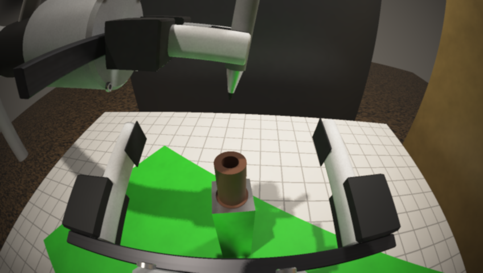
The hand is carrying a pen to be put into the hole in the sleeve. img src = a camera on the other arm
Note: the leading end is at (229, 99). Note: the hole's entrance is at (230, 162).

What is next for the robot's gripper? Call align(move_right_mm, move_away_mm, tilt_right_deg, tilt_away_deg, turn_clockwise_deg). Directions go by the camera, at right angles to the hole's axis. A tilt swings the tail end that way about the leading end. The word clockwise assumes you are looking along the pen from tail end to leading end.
align(-1.5, 0.1, -10, -2, 0)
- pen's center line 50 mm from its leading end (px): (246, 5)
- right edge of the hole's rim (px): (238, 161)
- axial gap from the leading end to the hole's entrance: 46.8 mm
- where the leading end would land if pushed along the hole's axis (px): (232, 162)
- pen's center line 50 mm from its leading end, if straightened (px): (227, 3)
